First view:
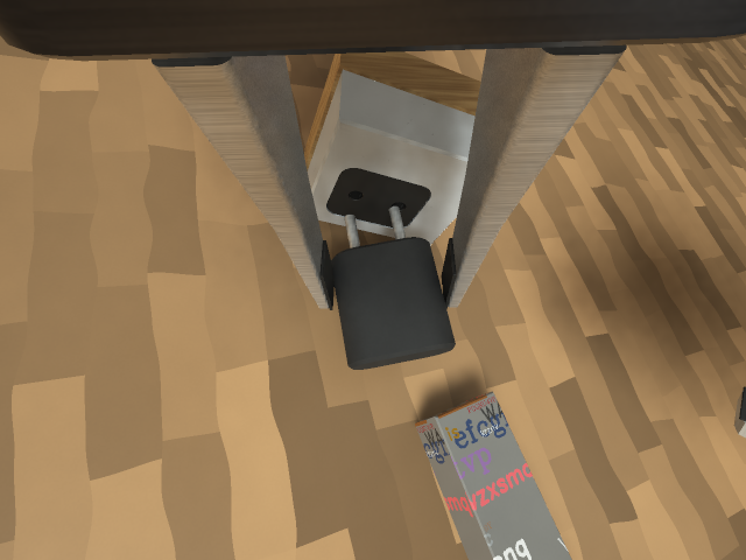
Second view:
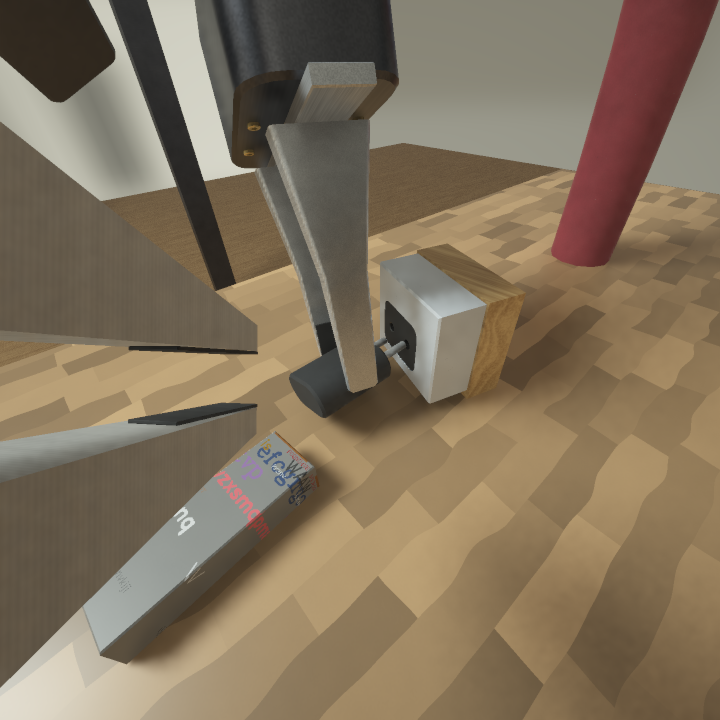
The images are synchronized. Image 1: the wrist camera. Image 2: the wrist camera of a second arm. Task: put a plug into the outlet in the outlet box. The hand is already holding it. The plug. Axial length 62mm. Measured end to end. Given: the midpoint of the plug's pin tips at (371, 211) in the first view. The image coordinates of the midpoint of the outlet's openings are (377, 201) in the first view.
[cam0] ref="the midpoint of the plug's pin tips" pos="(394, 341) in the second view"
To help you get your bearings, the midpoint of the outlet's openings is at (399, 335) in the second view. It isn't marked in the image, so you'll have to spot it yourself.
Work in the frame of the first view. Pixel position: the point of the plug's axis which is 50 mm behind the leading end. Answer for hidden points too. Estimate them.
(396, 327)
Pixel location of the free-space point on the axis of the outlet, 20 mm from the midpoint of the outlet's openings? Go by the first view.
(377, 241)
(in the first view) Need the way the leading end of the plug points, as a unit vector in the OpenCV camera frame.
[-0.19, -0.93, 0.33]
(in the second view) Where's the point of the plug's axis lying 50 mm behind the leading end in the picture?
(324, 384)
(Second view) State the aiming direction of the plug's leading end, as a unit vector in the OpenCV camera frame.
[0.78, -0.48, 0.40]
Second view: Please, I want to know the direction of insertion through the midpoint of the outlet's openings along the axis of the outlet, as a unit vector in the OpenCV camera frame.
[0.91, -0.28, 0.29]
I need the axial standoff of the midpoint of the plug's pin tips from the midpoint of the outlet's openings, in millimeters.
2 mm
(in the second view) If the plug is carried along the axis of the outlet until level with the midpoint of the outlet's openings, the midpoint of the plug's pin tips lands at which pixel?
(398, 340)
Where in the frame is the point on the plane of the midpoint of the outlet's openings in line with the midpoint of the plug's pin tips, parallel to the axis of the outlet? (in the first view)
(371, 207)
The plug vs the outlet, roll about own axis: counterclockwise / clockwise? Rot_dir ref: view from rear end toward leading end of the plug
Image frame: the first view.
counterclockwise
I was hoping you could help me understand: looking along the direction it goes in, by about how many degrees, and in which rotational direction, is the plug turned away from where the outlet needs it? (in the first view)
23° counterclockwise
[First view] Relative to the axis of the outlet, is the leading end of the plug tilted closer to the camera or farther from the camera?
closer
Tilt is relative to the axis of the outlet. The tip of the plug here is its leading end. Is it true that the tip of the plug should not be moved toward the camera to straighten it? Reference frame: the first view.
Yes
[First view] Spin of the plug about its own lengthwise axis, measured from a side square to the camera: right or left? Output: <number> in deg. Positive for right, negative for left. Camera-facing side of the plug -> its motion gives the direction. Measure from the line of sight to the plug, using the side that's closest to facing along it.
+4
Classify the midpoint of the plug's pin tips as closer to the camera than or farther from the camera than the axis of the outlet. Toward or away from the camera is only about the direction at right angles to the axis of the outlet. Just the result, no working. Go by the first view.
farther
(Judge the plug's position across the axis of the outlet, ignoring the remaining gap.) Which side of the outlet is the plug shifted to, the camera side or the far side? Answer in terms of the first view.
The far side, 4 mm.
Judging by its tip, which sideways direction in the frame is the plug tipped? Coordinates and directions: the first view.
Left
